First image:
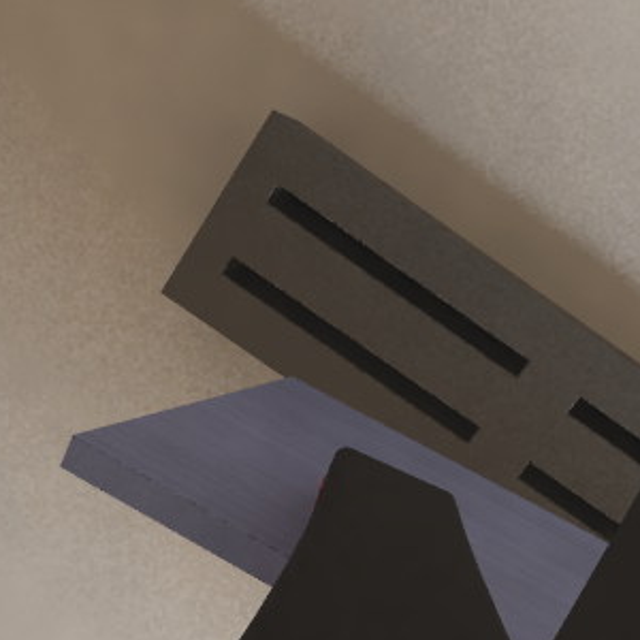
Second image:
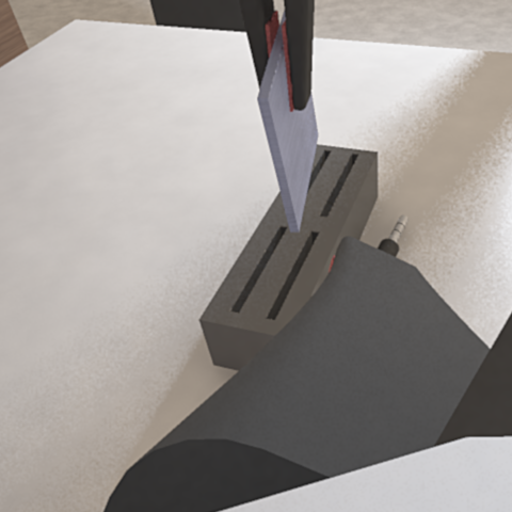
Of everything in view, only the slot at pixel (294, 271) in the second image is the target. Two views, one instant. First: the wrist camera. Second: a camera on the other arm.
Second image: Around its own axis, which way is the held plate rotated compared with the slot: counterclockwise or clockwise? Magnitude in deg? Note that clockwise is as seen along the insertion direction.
counterclockwise, 10 degrees
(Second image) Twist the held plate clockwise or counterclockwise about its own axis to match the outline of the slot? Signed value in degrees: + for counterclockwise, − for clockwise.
-10
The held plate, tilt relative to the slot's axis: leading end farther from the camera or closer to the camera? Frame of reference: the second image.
farther
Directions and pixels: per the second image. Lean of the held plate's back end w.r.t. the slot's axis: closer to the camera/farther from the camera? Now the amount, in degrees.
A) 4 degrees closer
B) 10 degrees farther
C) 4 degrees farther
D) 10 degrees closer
D
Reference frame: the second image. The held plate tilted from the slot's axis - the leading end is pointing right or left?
right
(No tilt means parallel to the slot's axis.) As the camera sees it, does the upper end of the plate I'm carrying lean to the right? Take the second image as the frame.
No
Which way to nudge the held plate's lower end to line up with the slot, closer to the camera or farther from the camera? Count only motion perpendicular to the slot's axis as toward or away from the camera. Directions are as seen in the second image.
closer
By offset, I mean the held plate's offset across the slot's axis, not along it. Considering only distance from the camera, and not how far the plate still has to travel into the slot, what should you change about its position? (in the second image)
Move it closer to the camera
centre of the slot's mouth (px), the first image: (351, 351)
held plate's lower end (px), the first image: (442, 467)
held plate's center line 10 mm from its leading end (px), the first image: (432, 477)
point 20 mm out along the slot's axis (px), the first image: (341, 367)
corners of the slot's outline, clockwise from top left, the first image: (232, 256), (479, 427), (467, 443), (221, 273)
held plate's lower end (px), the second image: (305, 180)
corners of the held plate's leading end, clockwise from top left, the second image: (310, 135), (318, 135), (299, 232), (290, 232)
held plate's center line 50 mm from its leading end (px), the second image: (289, 99)
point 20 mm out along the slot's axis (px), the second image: (290, 243)
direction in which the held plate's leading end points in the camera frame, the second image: [0.09, 0.57, 0.82]
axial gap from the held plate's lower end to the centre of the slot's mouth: 40 mm
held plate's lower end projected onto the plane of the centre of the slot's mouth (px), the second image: (311, 240)
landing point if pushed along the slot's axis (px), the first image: (445, 418)
